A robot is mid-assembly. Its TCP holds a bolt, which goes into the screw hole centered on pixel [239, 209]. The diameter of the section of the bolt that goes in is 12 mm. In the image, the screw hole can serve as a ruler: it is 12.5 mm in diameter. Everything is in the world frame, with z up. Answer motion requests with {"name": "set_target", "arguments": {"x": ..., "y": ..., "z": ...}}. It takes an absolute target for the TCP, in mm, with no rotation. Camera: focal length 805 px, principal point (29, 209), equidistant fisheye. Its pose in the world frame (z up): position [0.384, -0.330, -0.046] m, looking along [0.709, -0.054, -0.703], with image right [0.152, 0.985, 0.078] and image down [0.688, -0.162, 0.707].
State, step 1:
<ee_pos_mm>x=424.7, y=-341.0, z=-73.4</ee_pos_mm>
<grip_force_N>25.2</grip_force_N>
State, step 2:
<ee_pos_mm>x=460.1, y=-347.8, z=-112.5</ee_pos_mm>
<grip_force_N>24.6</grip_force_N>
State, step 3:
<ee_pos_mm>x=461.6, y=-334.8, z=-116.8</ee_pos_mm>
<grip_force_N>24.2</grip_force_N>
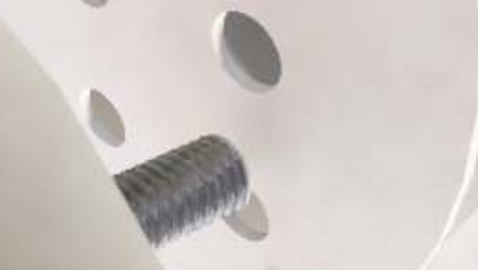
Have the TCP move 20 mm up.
{"name": "set_target", "arguments": {"x": 461.6, "y": -334.8, "z": -96.8}}
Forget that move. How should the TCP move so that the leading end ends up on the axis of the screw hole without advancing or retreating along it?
{"name": "set_target", "arguments": {"x": 476.3, "y": -336.1, "z": -118.8}}
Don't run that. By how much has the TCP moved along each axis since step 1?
x=36.9, y=6.2, z=-43.4
